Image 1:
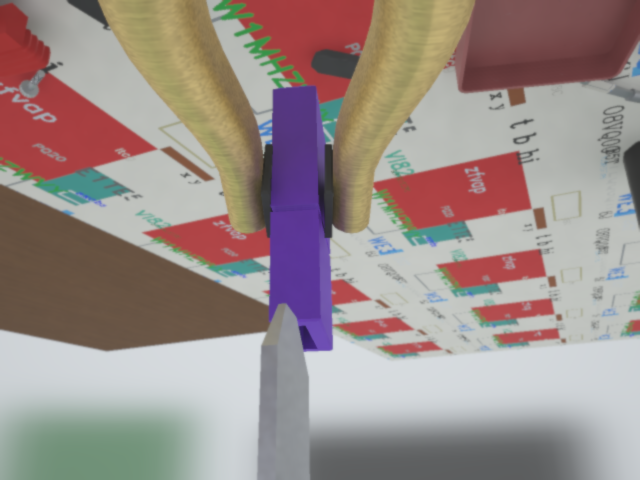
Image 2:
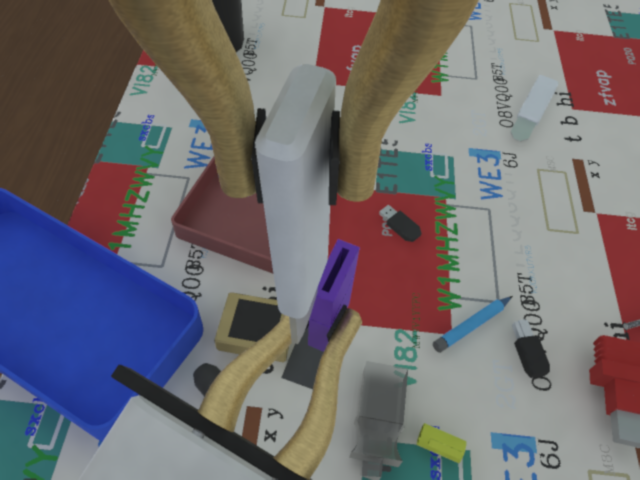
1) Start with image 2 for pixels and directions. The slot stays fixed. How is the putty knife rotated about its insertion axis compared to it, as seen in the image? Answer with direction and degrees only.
counterclockwise 5 degrees
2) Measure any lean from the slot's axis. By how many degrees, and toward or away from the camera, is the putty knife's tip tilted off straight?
3 degrees, away from the camera.
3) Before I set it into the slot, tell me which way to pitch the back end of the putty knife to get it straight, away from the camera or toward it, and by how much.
Away from the camera by 3°
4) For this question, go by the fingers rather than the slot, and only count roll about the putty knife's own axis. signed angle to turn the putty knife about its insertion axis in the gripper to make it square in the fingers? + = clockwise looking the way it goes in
-17°
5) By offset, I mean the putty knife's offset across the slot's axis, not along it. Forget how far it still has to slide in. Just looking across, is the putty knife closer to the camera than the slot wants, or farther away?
closer
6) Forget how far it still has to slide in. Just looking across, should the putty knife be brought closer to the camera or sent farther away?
farther away
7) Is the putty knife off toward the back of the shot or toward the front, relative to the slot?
Toward the front
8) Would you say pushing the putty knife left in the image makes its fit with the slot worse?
Yes
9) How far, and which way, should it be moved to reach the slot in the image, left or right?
10 mm right
